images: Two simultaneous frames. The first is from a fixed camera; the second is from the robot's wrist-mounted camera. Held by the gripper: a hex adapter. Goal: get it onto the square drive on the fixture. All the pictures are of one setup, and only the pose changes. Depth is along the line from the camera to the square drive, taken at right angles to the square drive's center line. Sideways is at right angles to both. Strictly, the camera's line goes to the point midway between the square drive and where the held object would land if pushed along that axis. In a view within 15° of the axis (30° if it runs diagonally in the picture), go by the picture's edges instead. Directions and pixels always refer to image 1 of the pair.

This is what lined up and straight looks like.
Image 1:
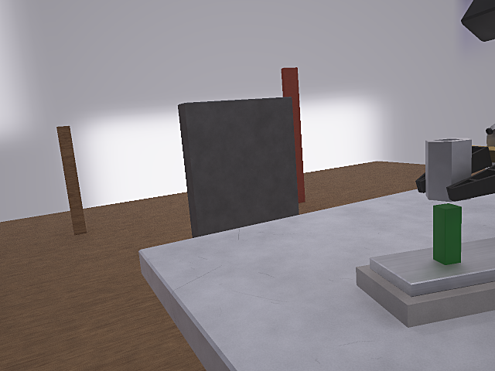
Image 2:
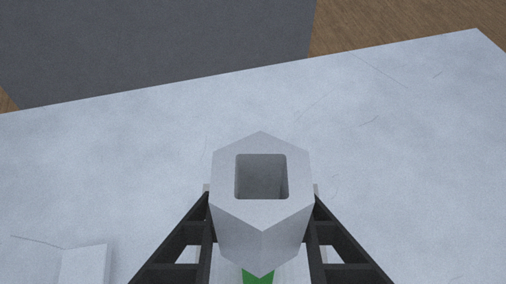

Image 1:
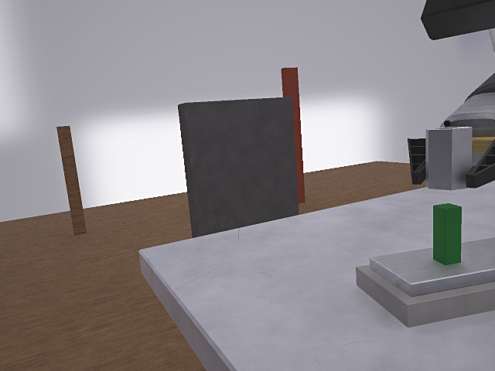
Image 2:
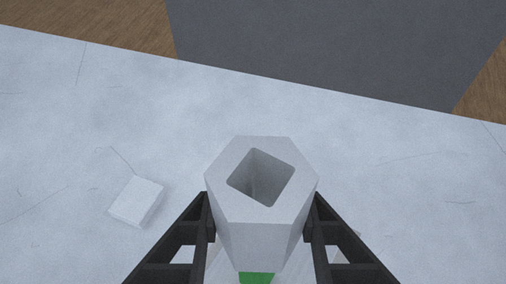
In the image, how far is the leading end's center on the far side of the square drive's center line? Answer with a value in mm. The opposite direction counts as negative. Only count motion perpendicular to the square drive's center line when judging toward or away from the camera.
0.2
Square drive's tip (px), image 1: [447, 206]

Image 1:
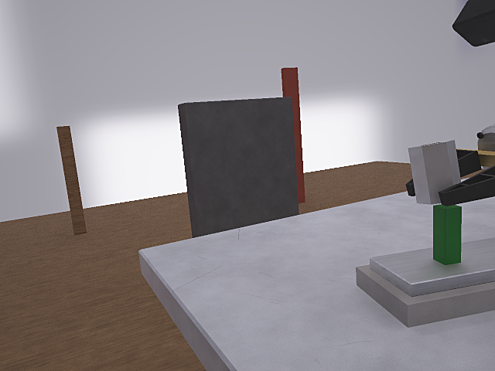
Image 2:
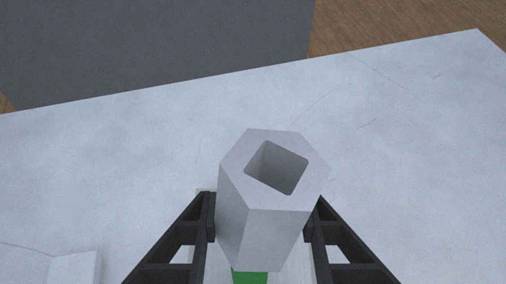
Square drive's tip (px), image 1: [447, 206]

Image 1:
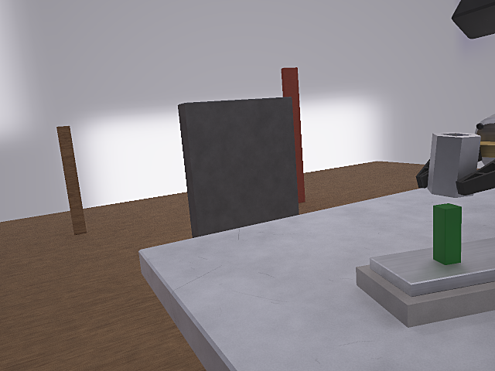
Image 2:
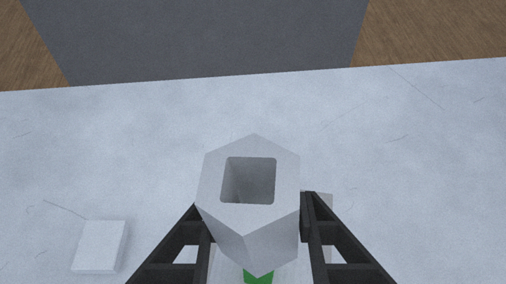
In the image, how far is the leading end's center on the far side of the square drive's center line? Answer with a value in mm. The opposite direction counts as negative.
1.0
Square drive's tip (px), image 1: [447, 206]

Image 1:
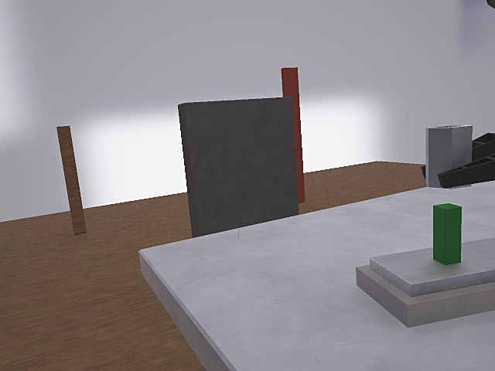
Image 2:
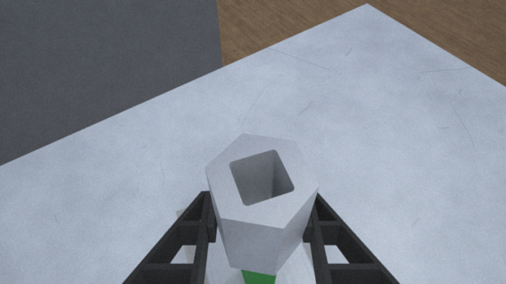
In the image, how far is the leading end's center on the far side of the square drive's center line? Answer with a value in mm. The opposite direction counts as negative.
-0.1
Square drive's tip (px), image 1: [447, 206]

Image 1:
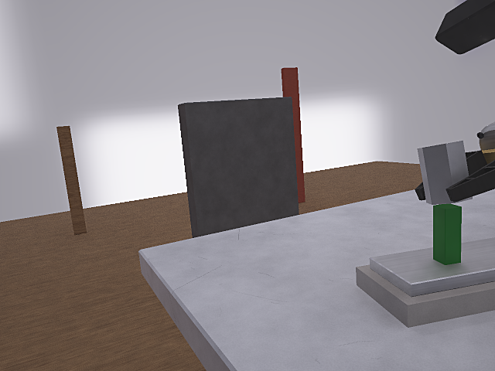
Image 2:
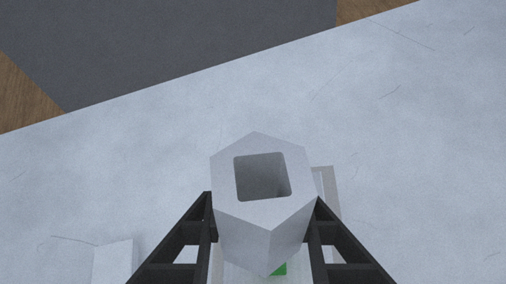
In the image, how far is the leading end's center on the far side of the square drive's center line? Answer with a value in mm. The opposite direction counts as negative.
1.3
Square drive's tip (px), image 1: [447, 206]
